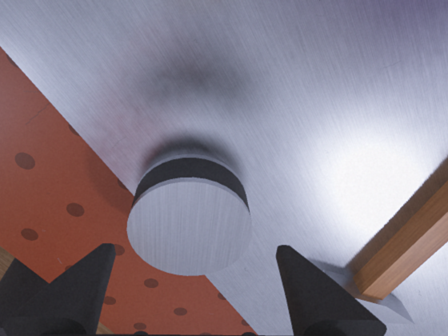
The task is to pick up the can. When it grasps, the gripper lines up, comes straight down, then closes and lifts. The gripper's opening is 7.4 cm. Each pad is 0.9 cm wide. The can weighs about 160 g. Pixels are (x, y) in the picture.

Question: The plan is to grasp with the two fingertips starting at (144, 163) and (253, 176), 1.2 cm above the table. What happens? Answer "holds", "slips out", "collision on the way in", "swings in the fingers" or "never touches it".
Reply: slips out
